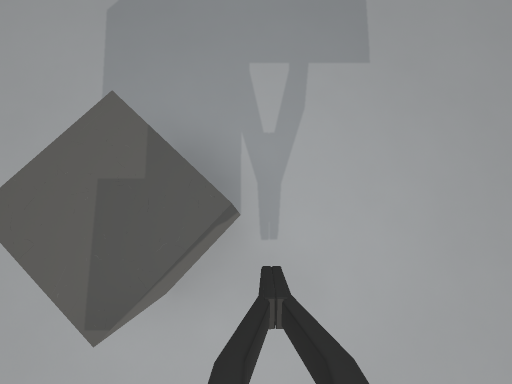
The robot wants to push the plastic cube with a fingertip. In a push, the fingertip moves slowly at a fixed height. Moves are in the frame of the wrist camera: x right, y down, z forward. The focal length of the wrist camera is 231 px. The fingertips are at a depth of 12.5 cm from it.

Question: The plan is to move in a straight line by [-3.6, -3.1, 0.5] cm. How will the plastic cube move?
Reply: It slides, and turns counterclockwise by about 5° (seen from above).

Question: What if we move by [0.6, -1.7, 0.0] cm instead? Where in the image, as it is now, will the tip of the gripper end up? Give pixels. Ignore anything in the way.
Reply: [281, 247]
